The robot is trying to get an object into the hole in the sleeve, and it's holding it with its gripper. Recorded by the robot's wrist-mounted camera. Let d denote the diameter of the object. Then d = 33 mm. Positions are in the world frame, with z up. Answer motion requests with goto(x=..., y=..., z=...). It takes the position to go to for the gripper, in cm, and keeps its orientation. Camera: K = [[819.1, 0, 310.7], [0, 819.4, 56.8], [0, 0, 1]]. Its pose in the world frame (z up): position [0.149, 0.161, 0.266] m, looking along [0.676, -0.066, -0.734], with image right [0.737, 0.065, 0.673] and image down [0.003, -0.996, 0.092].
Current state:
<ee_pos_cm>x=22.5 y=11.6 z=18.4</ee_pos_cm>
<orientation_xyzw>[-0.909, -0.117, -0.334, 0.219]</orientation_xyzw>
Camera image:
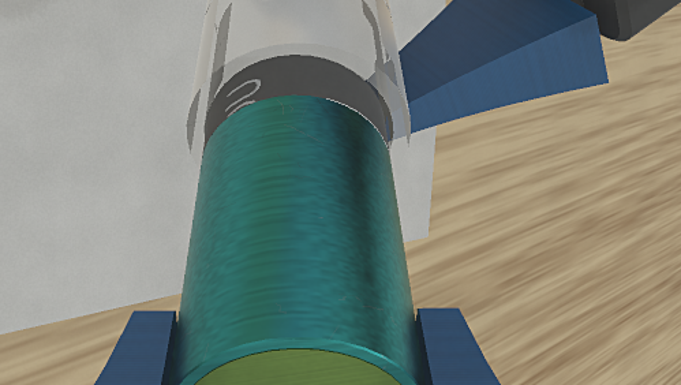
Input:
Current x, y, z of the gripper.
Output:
x=22.5 y=11.6 z=18.4
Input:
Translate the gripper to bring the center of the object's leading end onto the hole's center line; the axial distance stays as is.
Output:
goto(x=22.6, y=11.4, z=18.3)
